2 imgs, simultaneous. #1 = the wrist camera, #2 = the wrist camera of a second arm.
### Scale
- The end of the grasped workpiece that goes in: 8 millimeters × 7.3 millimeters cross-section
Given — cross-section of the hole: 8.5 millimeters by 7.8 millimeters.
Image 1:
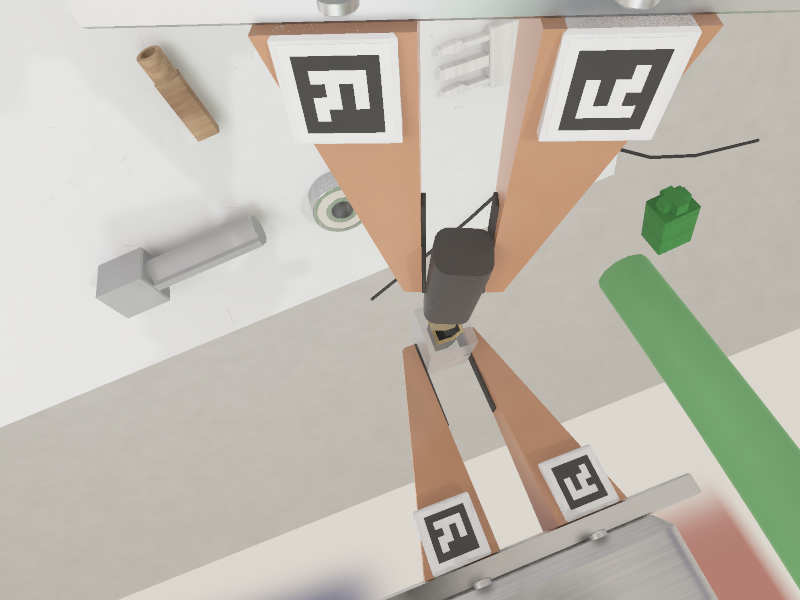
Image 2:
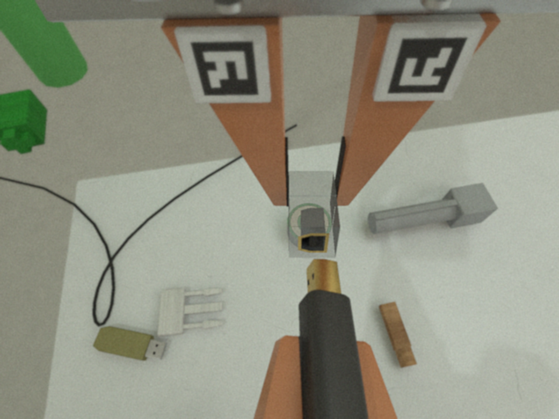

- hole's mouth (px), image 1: (445, 325)
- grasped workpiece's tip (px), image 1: (442, 318)
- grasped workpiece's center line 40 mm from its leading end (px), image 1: (460, 263)
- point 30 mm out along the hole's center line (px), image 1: (458, 287)
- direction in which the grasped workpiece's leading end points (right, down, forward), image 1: [-0.02, 0.34, 0.94]
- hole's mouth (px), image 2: (313, 243)
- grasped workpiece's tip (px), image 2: (320, 265)
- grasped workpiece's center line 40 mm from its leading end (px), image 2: (334, 414)
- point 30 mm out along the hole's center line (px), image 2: (317, 334)
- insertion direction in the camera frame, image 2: [0.02, -0.74, 0.67]
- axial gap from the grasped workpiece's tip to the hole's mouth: 8.6 mm
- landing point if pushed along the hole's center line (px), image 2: (319, 243)
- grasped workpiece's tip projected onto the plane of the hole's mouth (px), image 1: (439, 327)

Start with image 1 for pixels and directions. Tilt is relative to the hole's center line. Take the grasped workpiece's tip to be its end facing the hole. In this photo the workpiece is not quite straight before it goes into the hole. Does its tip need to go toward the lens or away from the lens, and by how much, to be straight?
Toward the lens, 2°

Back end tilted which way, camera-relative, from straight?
Toward the camera.

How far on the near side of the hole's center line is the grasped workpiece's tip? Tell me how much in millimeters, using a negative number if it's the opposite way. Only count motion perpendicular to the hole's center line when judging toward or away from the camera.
+1.2

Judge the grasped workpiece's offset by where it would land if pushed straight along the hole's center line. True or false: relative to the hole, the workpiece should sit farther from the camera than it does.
True

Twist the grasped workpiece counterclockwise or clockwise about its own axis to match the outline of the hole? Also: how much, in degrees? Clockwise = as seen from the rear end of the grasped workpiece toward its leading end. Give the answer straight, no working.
counterclockwise, 21°

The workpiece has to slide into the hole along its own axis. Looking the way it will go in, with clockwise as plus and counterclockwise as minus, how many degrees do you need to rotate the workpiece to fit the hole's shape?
-21°
